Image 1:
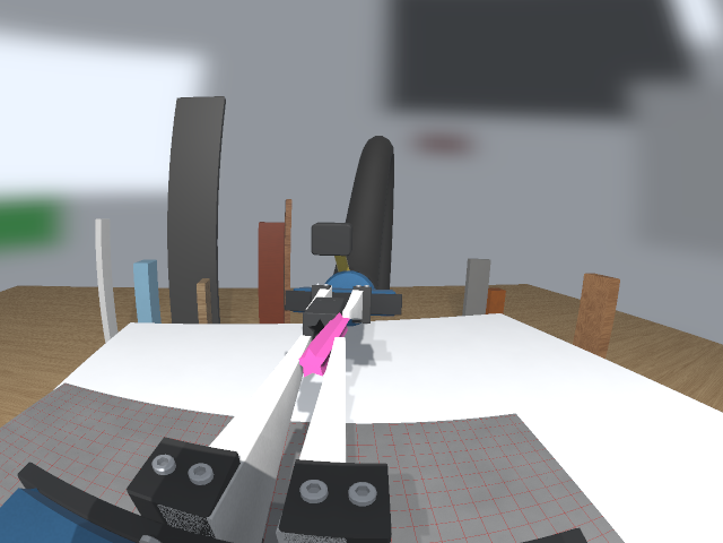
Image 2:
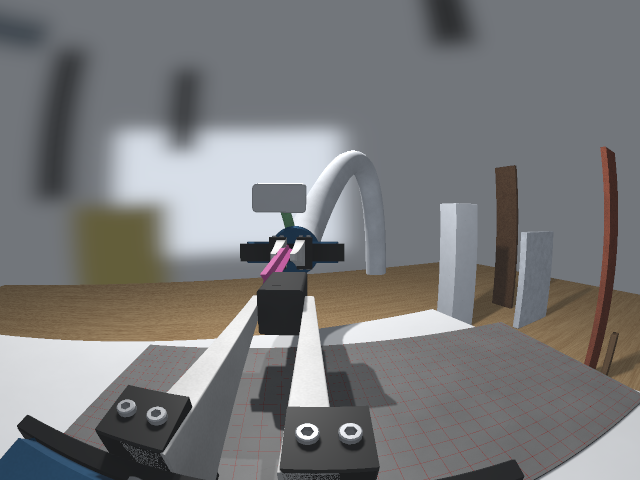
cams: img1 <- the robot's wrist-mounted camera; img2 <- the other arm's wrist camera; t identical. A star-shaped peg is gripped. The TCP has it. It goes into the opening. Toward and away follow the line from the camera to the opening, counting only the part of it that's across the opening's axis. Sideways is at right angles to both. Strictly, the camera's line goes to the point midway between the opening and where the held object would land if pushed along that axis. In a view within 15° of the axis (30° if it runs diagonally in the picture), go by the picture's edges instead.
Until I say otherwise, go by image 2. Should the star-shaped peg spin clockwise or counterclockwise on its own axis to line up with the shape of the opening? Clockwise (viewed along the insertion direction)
clockwise
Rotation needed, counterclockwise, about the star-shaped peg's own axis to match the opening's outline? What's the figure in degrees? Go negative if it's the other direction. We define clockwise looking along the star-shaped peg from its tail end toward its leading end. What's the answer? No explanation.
-8
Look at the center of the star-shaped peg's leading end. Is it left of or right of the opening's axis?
left
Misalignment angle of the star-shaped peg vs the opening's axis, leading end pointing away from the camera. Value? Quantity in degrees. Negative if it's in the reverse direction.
6
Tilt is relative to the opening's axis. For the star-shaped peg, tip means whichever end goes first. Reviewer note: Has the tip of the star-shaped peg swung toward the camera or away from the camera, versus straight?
The tip has swung 6° away from the camera.
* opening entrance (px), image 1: (320, 331)
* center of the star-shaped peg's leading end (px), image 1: (340, 322)
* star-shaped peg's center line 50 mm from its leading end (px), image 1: (324, 344)
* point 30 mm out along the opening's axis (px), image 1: (310, 349)
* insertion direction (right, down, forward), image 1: [0.05, -0.14, 0.99]
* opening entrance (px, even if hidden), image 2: (289, 290)
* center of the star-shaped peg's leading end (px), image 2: (268, 279)
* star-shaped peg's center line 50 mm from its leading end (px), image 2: (282, 258)
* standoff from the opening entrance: 1 mm
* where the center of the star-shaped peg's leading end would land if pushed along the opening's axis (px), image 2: (268, 279)
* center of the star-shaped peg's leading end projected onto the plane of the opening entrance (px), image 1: (340, 322)
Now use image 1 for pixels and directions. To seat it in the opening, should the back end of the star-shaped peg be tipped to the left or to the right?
right
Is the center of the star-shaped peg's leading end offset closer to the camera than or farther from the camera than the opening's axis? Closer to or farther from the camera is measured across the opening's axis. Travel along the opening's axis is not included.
closer
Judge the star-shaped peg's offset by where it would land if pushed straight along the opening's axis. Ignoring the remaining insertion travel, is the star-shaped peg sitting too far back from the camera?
No.
